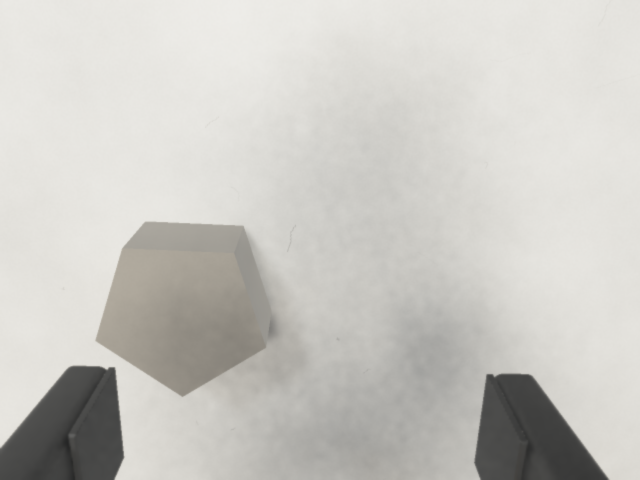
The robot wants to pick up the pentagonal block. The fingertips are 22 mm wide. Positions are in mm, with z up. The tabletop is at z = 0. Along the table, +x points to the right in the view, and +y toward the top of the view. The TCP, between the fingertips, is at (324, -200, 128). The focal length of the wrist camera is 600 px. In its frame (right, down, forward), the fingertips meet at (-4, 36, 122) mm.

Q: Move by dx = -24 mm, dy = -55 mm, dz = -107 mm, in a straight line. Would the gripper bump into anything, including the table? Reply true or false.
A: true
